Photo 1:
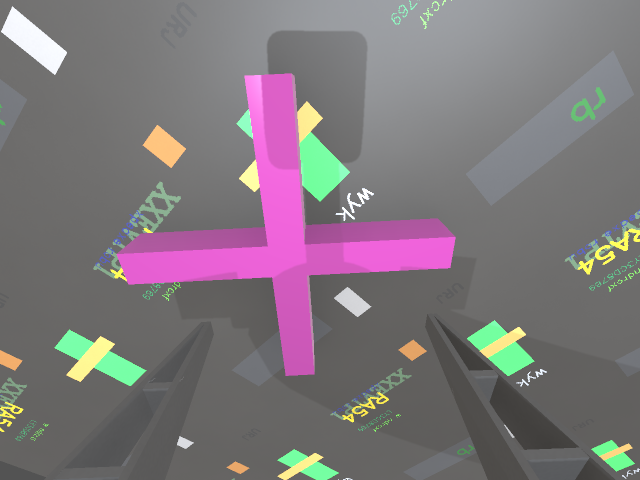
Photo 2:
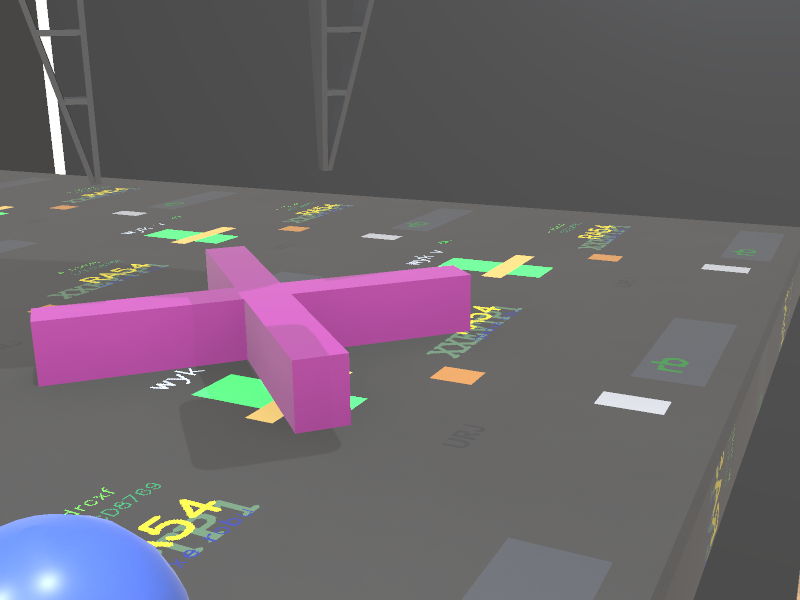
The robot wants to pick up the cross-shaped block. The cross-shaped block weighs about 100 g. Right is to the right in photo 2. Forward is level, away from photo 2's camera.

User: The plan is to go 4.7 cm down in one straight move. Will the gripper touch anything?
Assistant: Yes.
